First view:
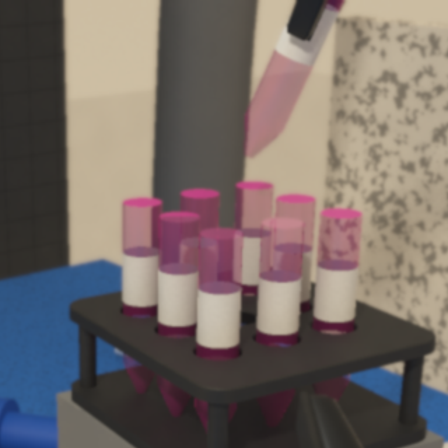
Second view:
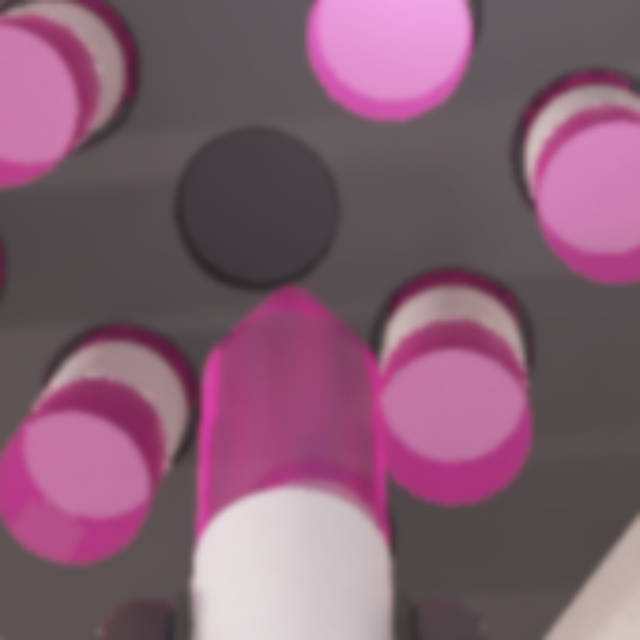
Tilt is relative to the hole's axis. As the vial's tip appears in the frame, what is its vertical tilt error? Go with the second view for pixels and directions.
Tip tilted up
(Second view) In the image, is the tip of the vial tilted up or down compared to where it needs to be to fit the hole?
up
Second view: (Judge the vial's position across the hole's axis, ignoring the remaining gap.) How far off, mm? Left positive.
-4.9 mm
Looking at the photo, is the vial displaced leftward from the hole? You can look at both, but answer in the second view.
No
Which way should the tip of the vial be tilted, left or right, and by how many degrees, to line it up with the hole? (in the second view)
Right, 2.9 degrees
